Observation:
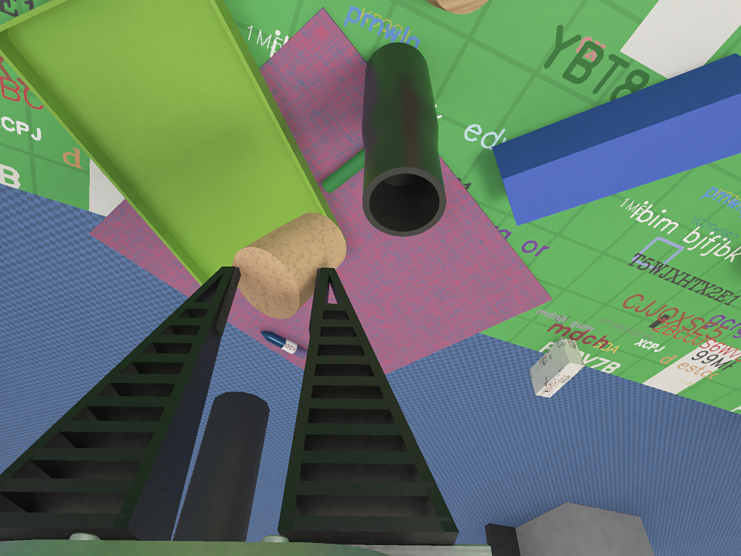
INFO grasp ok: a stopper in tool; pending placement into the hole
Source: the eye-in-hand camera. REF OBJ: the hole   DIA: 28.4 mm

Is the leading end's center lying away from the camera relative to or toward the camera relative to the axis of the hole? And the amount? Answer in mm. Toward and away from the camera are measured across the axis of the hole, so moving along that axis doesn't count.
12.1 mm away

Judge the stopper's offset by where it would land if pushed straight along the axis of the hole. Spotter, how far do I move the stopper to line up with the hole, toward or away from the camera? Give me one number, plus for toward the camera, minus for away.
+12.1 mm

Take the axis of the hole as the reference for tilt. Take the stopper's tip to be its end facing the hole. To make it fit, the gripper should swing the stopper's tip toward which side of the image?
Left

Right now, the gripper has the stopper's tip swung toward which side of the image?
Right

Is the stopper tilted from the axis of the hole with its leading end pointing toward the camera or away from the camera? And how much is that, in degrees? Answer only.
8° away
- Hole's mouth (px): (404, 204)
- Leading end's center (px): (319, 240)
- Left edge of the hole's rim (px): (369, 202)
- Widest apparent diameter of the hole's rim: 70 px
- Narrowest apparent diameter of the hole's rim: 58 px
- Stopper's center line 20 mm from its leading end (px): (290, 264)
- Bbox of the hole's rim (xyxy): [369, 173, 439, 231]
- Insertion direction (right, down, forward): [0.01, -0.71, 0.71]
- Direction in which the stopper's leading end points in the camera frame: [0.46, -0.51, 0.73]
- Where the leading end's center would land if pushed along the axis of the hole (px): (322, 223)
